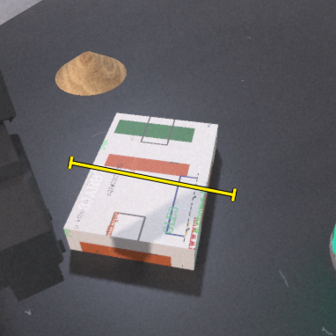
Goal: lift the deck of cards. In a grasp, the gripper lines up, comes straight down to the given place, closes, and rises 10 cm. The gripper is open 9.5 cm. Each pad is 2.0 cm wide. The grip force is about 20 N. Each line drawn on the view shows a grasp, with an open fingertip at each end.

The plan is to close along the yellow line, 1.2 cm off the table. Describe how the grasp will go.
It's held firmly, and lifts cleanly.
